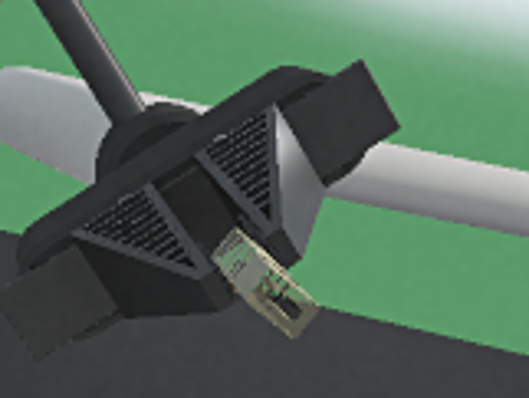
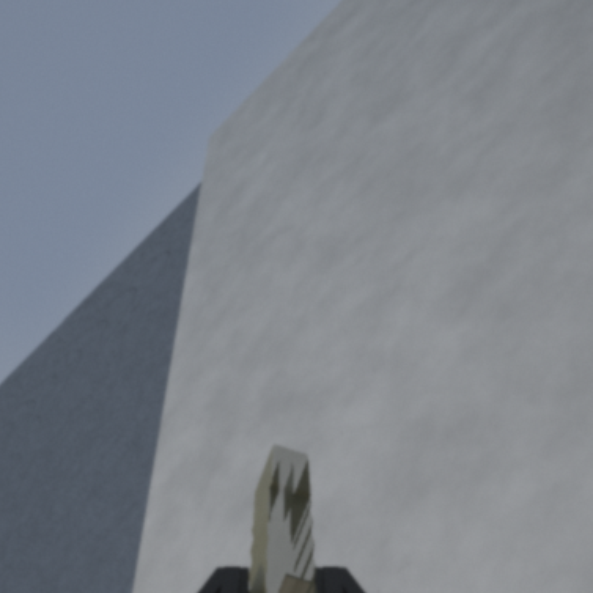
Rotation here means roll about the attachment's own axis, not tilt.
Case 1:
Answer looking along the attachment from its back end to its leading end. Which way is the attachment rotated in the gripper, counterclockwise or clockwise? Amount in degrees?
Clockwise, 19 degrees

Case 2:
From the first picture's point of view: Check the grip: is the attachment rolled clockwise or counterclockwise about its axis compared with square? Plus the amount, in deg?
Counterclockwise, 19 degrees
